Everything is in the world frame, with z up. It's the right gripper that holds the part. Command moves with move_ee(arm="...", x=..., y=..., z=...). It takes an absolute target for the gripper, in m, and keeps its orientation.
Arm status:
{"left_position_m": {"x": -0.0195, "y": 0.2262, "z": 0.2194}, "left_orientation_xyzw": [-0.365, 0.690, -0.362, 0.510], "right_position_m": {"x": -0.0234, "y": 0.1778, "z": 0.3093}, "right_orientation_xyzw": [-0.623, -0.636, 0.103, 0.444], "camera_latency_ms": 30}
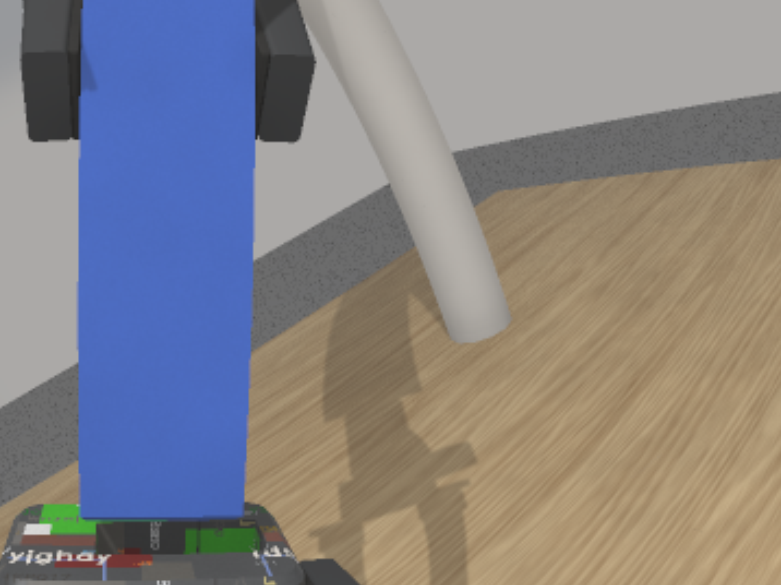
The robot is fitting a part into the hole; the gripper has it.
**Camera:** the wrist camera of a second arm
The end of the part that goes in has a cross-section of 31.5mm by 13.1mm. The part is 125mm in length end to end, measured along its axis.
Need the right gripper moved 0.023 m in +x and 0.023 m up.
move_ee(arm="right", x=-0.0004, y=0.1778, z=0.3323)
